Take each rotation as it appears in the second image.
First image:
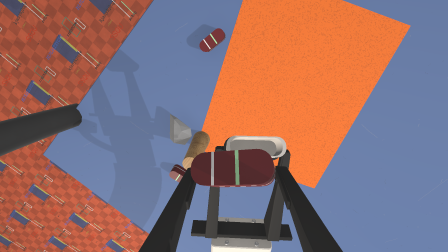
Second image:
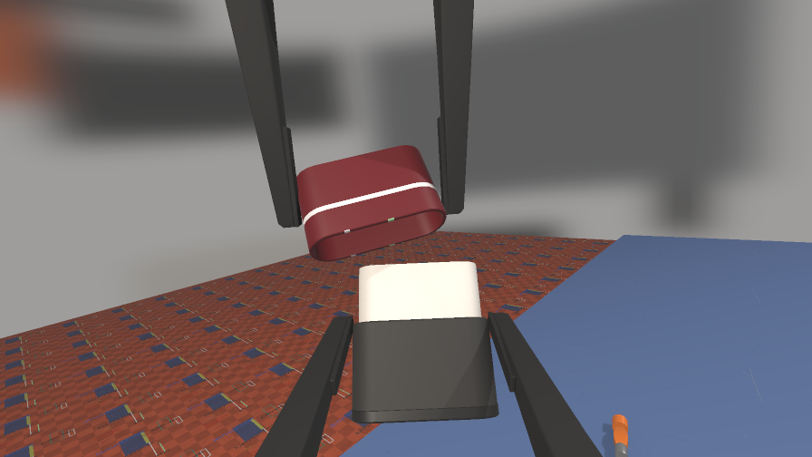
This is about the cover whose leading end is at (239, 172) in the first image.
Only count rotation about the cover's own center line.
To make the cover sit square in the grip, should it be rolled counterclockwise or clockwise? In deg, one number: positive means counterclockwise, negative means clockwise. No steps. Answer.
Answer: 0
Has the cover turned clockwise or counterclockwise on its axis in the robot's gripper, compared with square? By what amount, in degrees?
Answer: 0°
